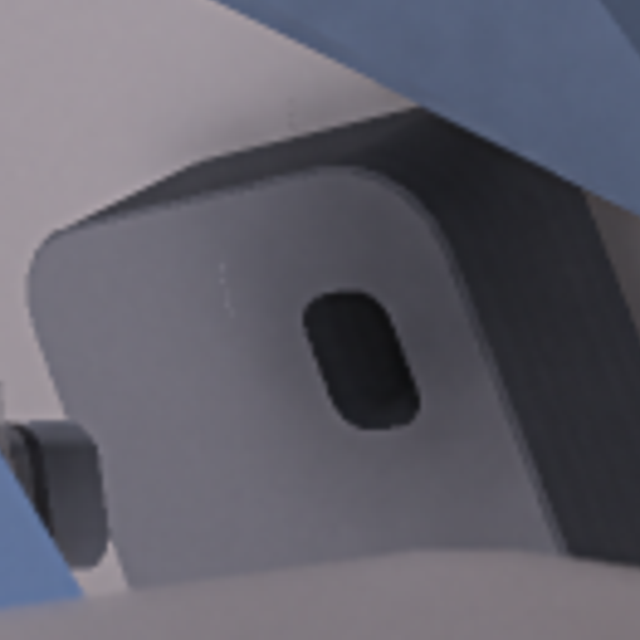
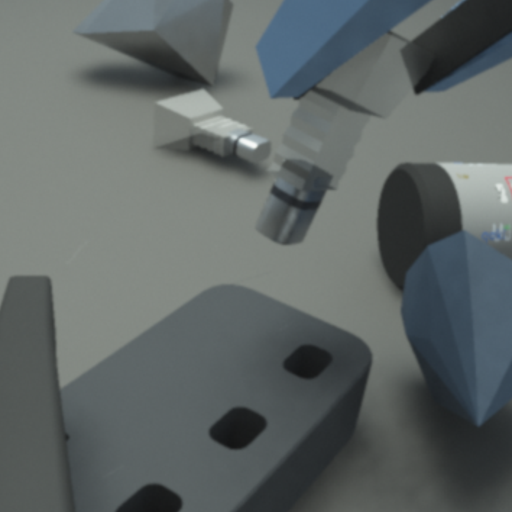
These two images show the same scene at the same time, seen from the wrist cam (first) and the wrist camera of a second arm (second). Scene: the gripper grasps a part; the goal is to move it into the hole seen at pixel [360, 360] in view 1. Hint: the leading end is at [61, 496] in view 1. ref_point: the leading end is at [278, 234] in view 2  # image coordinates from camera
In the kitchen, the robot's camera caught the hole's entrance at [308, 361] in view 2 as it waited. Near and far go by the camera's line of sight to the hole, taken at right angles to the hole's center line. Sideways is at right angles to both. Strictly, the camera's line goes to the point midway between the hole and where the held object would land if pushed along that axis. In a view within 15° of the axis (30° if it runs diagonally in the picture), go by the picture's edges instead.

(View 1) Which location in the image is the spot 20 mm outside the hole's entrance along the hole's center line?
[236, 440]
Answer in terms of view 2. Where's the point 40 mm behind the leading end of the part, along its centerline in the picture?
[353, 69]
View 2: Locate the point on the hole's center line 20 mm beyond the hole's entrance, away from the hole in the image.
[320, 290]
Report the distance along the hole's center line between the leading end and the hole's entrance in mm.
29.5 mm
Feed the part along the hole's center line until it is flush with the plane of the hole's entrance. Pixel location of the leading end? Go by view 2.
[264, 341]
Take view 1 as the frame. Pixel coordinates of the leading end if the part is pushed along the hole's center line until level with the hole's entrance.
[251, 378]
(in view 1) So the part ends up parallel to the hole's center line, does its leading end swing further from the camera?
no
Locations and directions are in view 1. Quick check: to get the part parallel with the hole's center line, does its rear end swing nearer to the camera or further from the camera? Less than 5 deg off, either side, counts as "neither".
further
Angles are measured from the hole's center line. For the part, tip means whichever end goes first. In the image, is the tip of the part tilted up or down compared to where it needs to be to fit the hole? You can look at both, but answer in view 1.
down
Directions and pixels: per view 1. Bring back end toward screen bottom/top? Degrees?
Toward screen bottom, 14°
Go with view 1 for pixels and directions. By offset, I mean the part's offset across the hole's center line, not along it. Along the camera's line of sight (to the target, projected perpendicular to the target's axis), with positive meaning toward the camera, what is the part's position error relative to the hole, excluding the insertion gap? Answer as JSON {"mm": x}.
{"mm": -11.7}
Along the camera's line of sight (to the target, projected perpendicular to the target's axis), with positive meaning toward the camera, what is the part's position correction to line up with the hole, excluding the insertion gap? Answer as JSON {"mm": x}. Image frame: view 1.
{"mm": 11.7}
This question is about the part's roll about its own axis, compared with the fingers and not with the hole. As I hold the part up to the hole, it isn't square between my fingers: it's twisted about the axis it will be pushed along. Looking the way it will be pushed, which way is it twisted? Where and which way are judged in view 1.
Counterclockwise
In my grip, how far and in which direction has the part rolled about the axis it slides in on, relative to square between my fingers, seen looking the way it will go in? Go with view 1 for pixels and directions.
25° counterclockwise
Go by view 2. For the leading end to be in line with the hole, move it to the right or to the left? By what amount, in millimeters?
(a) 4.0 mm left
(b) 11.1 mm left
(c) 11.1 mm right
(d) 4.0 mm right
c
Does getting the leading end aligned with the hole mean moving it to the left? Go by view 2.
no
